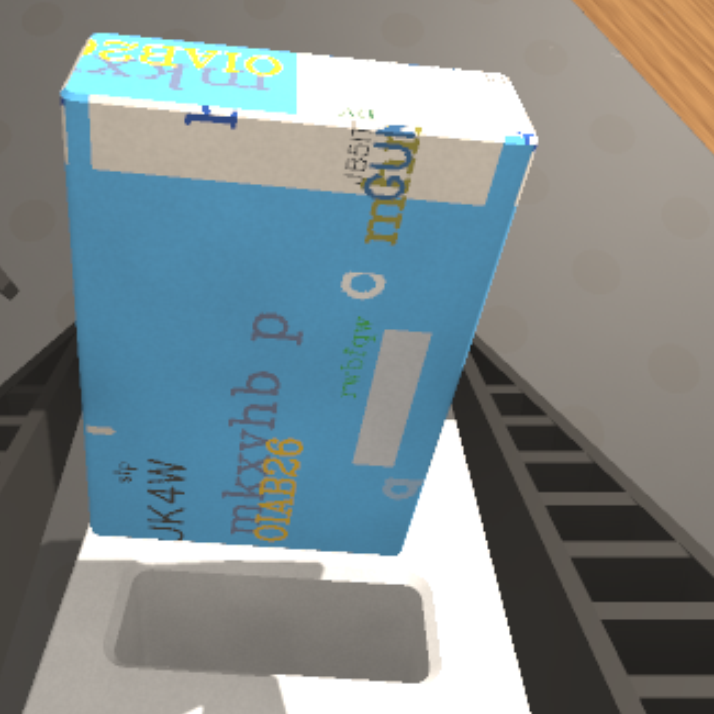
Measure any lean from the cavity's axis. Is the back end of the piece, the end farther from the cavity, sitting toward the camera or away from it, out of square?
Toward the camera

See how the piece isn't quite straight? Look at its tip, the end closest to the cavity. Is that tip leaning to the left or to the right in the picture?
Left

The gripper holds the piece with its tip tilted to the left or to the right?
The tip is tilted to the left.

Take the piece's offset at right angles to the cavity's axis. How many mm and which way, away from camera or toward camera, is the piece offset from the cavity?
6.2 mm away from the camera.

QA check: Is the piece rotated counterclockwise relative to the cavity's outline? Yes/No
Yes

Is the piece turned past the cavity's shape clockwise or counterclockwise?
counterclockwise

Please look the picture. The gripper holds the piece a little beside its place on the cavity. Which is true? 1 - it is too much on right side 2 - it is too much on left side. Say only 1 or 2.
2

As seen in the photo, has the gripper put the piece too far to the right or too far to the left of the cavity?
It has put it too far to the left.

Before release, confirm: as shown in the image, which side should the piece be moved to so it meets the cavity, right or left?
Right
